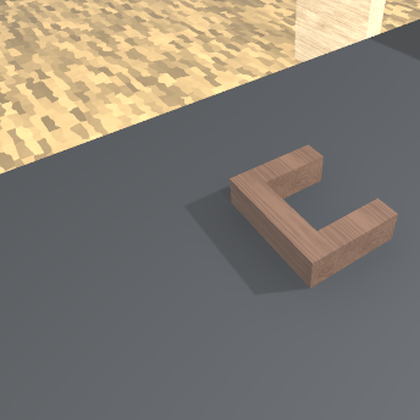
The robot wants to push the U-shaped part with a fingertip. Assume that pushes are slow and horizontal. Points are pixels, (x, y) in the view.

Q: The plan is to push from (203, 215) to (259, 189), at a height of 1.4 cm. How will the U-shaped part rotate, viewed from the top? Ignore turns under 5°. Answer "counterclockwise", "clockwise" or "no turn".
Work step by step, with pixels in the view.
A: In the view, it goes mostly right.
The center of mass is at (300, 212).
The push's line passes above the center of mass.
Pushing right, above the center of mass, turns it clockwise.
Answer: clockwise
